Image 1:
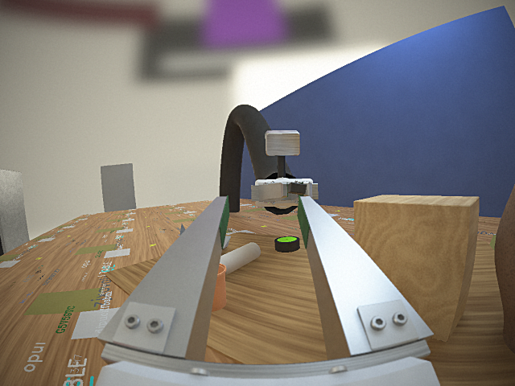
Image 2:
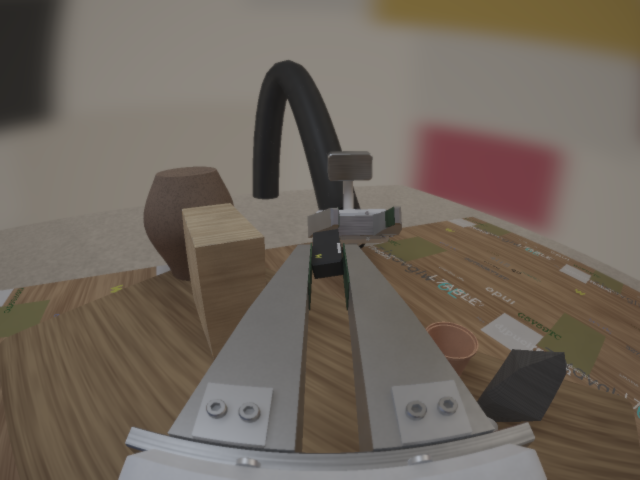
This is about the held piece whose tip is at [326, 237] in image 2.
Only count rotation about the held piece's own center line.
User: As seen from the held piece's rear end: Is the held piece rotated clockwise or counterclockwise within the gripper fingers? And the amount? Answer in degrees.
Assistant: Counterclockwise, 10°

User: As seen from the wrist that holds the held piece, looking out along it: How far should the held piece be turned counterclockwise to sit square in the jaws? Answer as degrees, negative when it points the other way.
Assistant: -10

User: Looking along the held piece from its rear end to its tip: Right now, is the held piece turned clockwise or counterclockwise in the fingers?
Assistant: Counterclockwise
